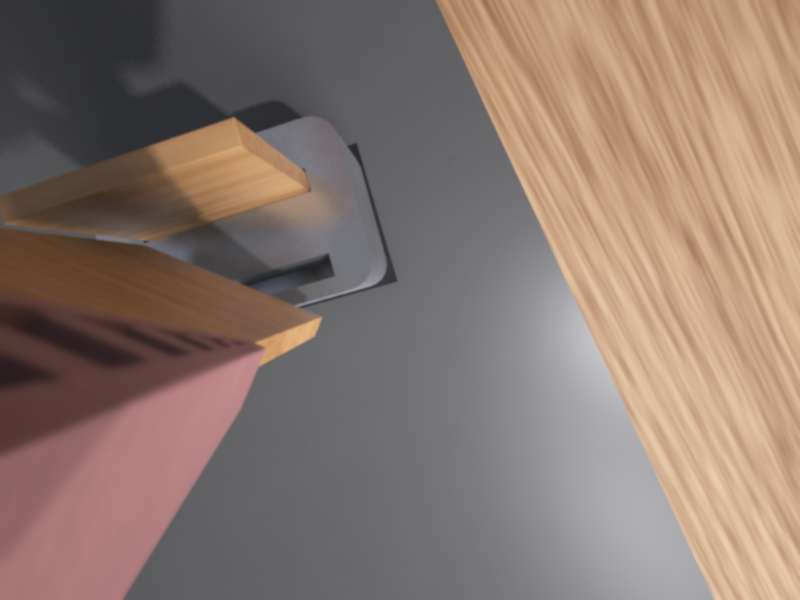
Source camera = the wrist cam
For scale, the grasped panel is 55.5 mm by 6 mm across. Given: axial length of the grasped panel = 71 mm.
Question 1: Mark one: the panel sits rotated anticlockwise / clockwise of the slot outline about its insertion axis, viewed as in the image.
clockwise
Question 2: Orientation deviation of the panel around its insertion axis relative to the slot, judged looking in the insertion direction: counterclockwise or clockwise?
clockwise
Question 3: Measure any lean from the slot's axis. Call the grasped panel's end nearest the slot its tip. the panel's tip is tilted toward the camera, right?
no
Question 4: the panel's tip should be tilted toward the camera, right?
yes
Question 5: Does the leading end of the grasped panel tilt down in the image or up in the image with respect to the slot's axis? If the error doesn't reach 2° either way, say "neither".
neither
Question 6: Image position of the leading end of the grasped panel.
(229, 290)
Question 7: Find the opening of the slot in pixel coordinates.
(246, 289)
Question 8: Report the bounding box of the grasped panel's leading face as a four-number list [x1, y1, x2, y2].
[138, 245, 322, 336]
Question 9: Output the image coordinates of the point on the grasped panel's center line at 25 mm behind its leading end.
(177, 293)
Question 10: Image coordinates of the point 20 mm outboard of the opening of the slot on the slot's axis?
(211, 292)
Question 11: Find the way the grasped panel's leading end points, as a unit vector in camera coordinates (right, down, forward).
[0.05, -0.05, 1.00]
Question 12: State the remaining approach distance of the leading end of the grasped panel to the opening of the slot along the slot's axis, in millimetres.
10 mm
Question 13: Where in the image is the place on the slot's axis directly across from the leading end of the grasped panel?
(229, 290)
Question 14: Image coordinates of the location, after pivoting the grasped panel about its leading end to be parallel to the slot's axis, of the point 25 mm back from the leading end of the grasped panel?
(173, 295)
